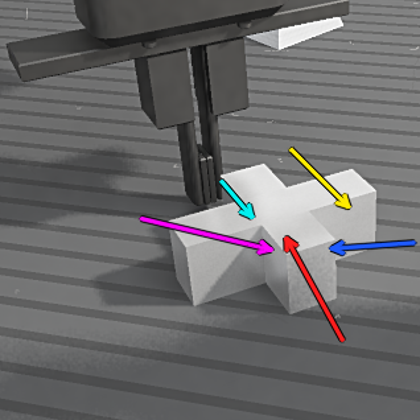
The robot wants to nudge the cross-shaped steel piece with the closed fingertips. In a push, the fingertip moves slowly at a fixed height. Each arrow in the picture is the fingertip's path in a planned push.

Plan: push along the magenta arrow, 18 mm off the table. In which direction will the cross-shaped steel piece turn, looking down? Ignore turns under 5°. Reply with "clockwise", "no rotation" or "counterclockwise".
counterclockwise
